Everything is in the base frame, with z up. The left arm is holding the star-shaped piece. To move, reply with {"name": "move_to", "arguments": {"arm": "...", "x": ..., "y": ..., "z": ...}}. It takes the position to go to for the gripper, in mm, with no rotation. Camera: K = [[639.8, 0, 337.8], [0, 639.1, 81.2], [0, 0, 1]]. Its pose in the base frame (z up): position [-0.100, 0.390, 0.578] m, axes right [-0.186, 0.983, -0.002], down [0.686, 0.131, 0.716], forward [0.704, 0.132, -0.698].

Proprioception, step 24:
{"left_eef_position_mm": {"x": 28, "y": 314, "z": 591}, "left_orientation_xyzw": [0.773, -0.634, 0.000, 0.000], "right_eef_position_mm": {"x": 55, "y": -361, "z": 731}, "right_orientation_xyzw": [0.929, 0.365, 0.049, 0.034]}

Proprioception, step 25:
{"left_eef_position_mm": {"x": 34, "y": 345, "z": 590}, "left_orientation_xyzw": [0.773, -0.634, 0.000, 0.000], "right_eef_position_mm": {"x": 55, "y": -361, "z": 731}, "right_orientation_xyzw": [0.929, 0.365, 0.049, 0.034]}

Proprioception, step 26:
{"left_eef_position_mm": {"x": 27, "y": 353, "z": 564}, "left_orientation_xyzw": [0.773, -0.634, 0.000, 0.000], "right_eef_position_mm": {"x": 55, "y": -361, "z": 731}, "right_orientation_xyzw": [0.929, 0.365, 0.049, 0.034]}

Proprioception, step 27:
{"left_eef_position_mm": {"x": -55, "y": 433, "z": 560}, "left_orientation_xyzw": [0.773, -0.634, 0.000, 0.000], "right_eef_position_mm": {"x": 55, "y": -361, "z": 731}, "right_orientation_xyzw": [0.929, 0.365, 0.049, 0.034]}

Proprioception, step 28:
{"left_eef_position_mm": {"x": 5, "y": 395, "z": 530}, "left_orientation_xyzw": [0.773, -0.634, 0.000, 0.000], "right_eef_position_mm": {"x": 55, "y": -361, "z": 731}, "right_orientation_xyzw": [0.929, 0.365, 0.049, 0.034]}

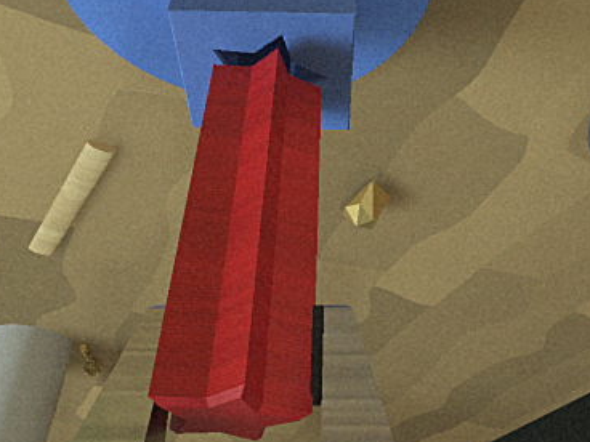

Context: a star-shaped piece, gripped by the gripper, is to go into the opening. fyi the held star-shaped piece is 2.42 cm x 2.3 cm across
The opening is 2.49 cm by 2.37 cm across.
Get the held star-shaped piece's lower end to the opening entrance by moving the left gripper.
{"name": "move_to", "arguments": {"arm": "left", "x": 6, "y": 395, "z": 526}}
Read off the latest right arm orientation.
[0.929, 0.365, 0.049, 0.034]
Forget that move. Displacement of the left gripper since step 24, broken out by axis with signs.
{"x": -23, "y": 81, "z": -61}
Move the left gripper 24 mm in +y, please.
{"name": "move_to", "arguments": {"arm": "left", "x": 5, "y": 419, "z": 530}}
